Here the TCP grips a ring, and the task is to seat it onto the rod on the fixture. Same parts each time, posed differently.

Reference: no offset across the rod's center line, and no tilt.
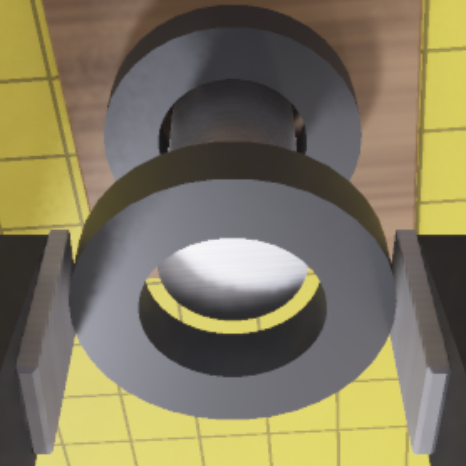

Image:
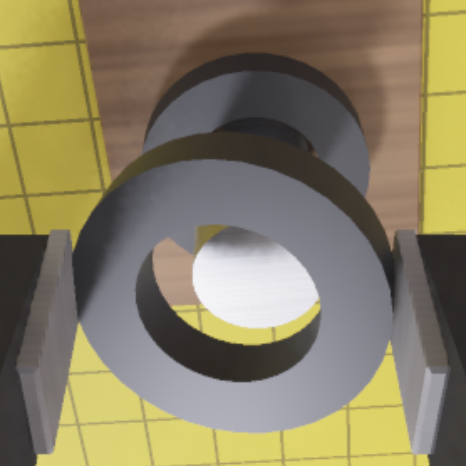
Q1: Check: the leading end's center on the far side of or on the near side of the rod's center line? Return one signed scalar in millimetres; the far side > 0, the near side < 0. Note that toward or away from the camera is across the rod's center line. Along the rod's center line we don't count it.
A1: -9.5

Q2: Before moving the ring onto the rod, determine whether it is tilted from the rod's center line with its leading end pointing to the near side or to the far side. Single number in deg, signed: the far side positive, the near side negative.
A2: 3

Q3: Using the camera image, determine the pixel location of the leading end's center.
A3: (238, 271)

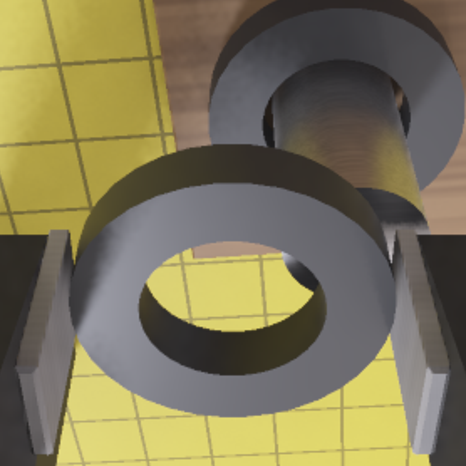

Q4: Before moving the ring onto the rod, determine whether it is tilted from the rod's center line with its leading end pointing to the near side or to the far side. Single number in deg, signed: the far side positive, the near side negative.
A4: 0

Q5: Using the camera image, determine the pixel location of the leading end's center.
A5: (232, 269)

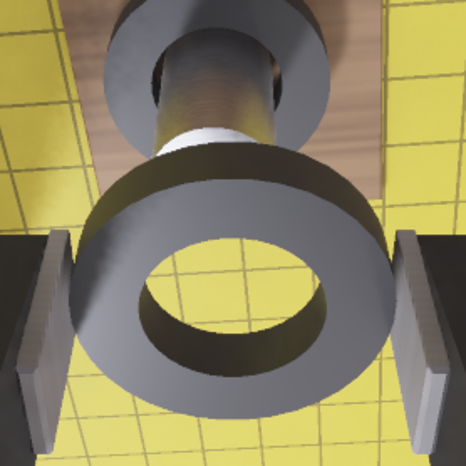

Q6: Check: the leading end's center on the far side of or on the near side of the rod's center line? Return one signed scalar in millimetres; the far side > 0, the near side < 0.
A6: -2.2

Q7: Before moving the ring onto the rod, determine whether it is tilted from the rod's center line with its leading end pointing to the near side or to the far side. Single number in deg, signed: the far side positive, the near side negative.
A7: 0

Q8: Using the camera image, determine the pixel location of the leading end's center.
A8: (232, 269)

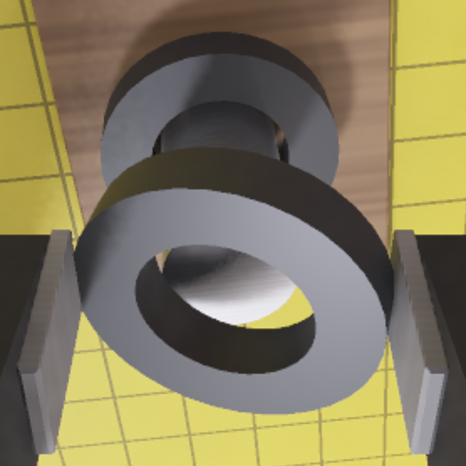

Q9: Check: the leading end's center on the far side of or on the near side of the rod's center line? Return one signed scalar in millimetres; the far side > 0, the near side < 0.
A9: -7.7

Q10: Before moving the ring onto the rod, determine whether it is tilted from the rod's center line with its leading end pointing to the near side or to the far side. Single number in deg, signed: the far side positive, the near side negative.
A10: -4

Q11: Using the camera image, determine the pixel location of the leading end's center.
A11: (240, 268)

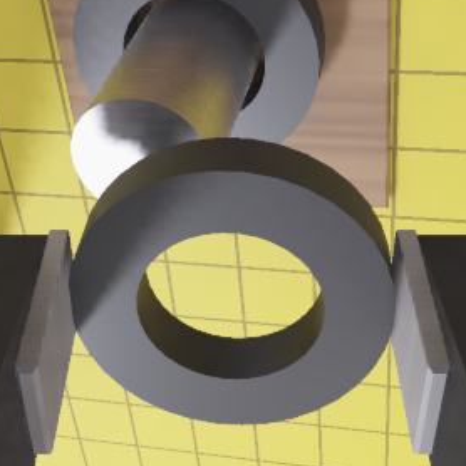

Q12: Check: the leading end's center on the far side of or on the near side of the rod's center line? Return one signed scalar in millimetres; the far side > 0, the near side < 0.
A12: 3.7

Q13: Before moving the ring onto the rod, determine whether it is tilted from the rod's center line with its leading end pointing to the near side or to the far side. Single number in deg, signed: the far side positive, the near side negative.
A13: 6

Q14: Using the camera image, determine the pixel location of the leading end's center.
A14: (234, 270)

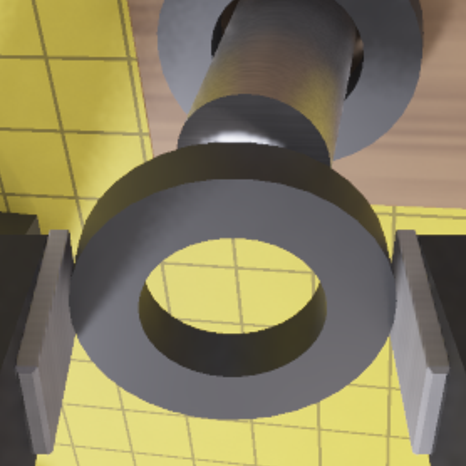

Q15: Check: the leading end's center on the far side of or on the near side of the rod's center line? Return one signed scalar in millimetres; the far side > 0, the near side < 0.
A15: 12.3

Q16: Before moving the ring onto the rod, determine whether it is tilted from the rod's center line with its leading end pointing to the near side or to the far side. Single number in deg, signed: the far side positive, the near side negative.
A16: 3

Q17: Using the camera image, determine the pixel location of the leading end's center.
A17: (232, 269)

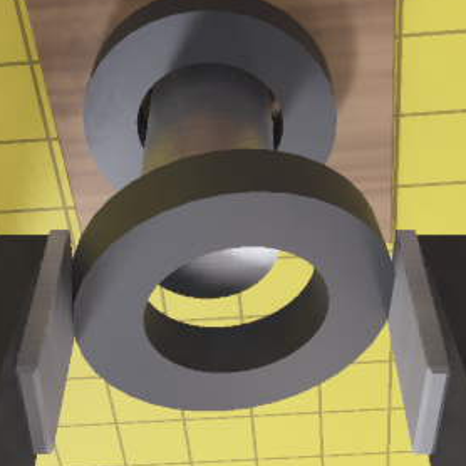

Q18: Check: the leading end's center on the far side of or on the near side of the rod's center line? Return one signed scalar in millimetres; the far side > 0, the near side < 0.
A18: 0.4

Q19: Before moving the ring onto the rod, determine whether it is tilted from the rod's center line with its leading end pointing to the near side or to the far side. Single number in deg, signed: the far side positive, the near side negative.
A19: -5

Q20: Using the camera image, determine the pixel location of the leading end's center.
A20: (228, 267)
